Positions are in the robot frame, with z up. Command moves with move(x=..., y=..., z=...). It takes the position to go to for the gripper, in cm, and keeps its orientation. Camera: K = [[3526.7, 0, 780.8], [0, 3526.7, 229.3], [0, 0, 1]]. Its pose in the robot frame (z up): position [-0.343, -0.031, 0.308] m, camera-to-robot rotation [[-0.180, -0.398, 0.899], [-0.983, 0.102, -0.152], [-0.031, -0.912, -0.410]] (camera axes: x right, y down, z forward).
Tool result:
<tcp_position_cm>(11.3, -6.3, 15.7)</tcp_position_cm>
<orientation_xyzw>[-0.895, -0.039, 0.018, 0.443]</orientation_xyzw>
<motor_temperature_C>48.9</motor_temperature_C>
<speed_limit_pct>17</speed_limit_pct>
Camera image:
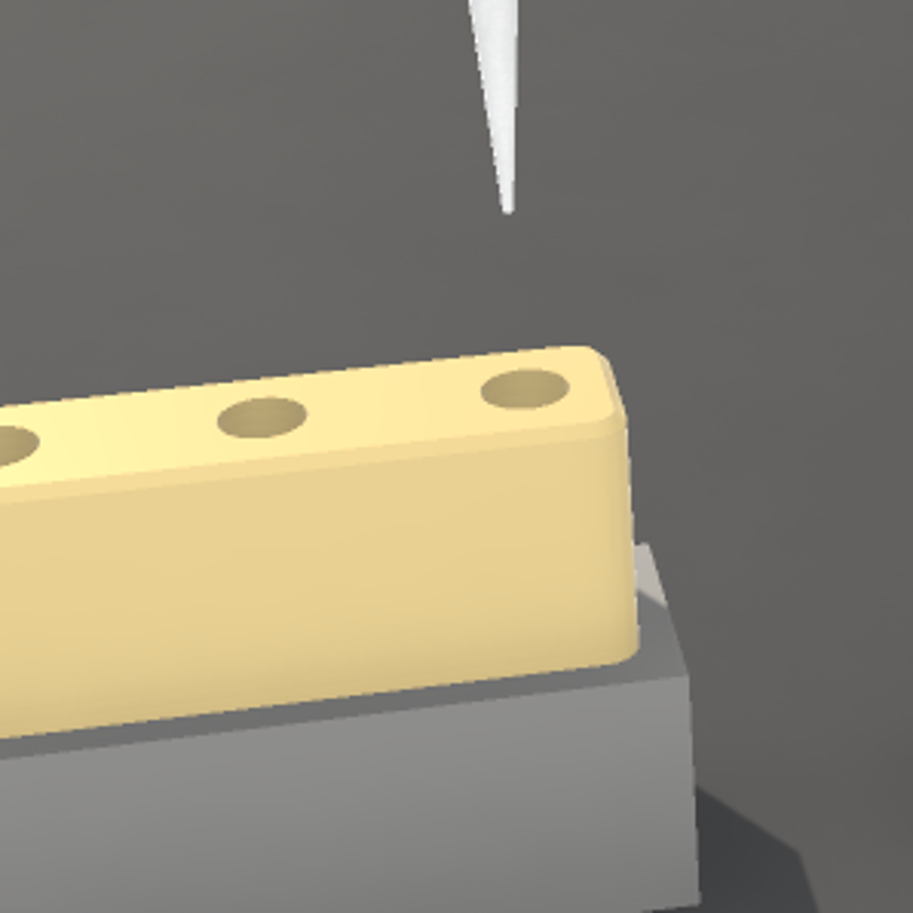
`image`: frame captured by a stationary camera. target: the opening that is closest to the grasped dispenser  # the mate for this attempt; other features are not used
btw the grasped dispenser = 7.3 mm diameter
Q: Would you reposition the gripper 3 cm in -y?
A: move(x=11.3, y=-9.3, z=15.7)
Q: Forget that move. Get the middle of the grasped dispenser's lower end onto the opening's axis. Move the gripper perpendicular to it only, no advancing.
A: move(x=11.3, y=-6.4, z=15.7)
